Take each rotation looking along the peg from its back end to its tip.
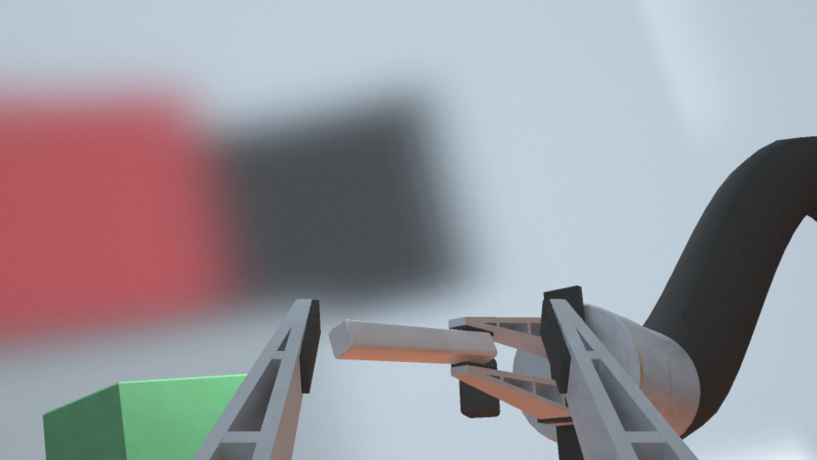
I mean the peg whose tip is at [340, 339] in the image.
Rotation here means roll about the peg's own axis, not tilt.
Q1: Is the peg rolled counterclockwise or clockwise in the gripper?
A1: clockwise

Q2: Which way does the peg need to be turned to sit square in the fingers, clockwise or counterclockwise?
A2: counterclockwise
